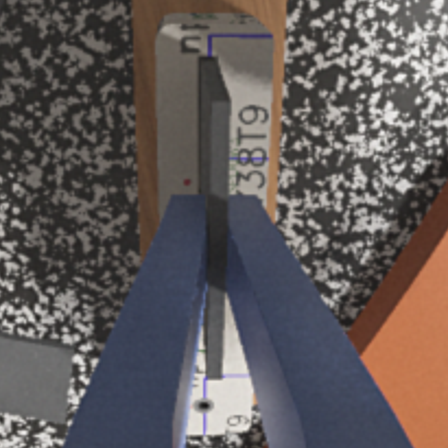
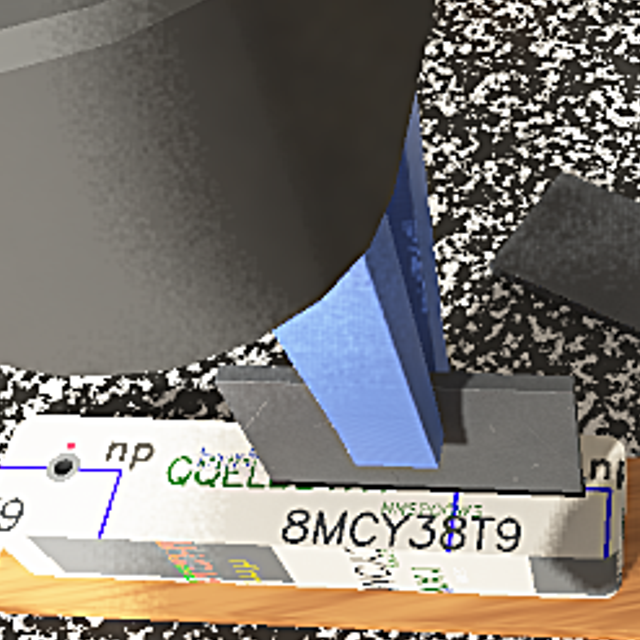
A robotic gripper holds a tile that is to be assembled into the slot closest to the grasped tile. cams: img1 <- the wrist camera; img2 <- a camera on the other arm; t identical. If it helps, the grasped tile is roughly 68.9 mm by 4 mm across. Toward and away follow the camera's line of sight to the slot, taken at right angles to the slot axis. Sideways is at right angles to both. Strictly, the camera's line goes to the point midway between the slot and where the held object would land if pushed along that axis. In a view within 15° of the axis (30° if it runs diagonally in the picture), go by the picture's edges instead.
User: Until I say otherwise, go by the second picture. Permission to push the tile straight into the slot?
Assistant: Yes. It's lined up and straight, so slide it straight in.
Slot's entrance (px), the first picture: [206, 181]
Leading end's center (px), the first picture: [207, 184]
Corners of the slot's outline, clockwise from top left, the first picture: [198, 55], [218, 55], [213, 289], [196, 289]
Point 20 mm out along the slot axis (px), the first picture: [211, 213]
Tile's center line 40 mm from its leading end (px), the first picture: [217, 257]
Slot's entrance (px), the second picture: [428, 481]
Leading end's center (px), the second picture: [426, 478]
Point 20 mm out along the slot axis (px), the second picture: [414, 436]
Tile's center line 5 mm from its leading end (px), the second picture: [423, 467]
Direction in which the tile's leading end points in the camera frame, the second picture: [0.02, 0.56, 0.83]
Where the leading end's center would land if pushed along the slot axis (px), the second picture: [427, 482]
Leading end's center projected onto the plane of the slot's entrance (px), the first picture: [207, 182]
